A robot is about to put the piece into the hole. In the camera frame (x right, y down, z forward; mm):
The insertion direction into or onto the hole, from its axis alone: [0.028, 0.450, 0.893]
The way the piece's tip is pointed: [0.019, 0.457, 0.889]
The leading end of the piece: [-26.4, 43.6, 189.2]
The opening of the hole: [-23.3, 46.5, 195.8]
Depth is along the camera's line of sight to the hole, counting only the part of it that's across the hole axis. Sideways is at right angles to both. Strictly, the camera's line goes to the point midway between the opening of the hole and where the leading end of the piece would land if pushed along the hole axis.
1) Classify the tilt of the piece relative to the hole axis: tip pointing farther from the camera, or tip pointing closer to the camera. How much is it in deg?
0 deg
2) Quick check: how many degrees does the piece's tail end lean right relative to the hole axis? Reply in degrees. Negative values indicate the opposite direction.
1
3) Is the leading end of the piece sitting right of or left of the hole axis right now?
Left
